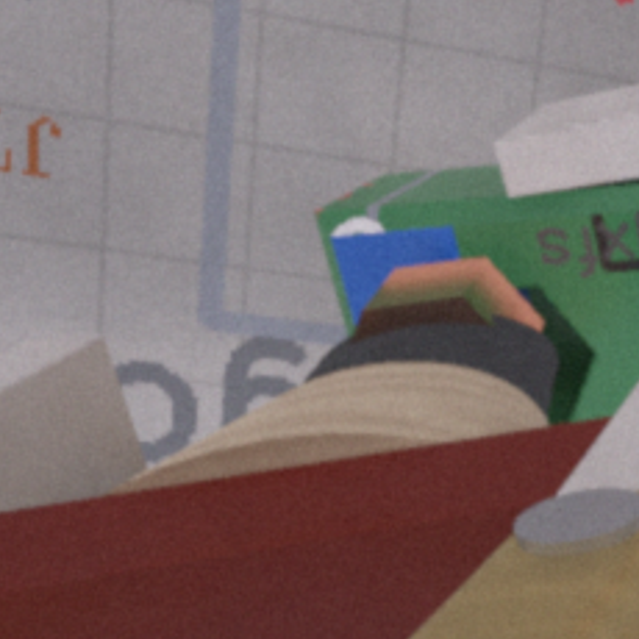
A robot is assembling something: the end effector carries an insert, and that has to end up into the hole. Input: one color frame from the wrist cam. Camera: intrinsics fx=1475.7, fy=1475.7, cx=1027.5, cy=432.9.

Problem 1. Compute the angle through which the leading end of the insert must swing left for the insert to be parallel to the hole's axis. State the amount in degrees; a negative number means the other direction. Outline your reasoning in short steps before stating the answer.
Leading end at [457, 331]
50 mm back along its center line: [366, 511]
If it were straight, that would be at [179, 570]
The difference has a component of 184.8 px right
At about 14.99 px/mm, that's 184.8 / 14.99 = 12.3 mm
Its rear end leans asin(12.3 / 50) = 14° that way, so its leading end points left
Final answer: -14

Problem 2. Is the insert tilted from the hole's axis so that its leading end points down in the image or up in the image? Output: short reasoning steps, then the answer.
Leading end at [457, 331]
50 mm back along its center line: [366, 511]
If it were straight, that would be at [179, 570]
The difference has a component of 49.3 px up in the image
At about 13.84 px/mm, that's 49.3 / 13.84 = 3.6 mm
Its rear end leans asin(3.6 / 50) = 4° that way, so its leading end points down in the image
Final answer: down

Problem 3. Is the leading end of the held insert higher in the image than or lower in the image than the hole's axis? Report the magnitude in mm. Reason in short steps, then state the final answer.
Leading end at [457, 331], hole at [511, 361]
Gap along the axis ≈ 4.3 mm
Pushed straight in, it lands at [473, 318]
Its miss has a component of 43.3 px up in the image
Scale that way ≈ 9.5 px/mm
Offset = 43.3 / 9.5 = 4.6 mm
Final answer: higher, 4.6 mm
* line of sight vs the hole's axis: 28 degrees
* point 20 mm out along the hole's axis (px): [435, 436]
